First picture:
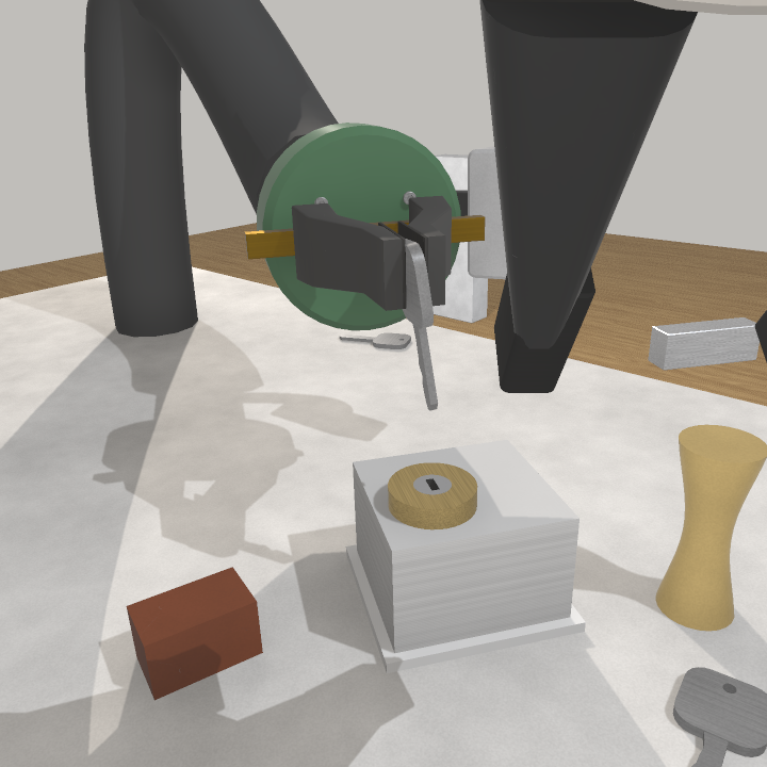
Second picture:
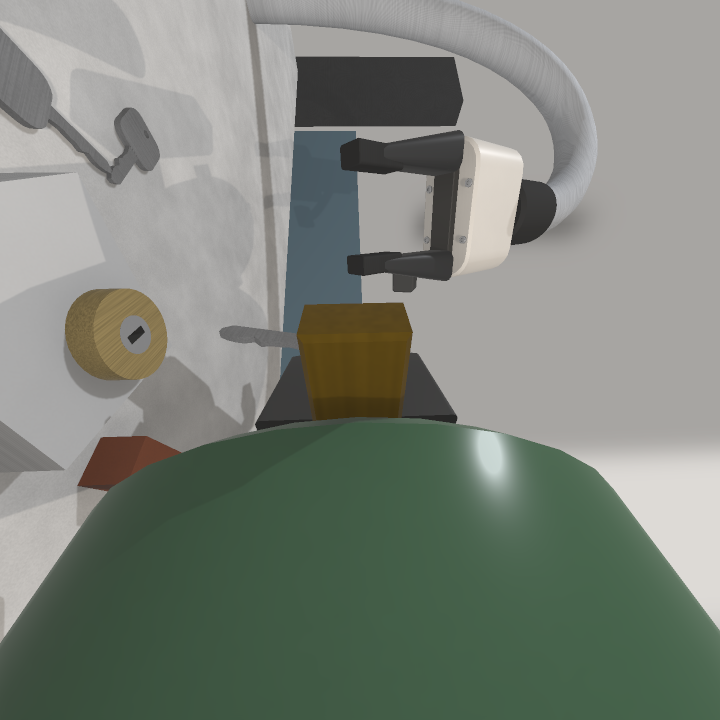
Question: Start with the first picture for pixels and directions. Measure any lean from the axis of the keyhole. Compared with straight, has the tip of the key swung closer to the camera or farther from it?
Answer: closer
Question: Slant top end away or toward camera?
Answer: toward
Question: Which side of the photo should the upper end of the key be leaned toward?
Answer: The right.
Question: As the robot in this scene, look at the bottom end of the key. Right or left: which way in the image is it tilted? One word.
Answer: right
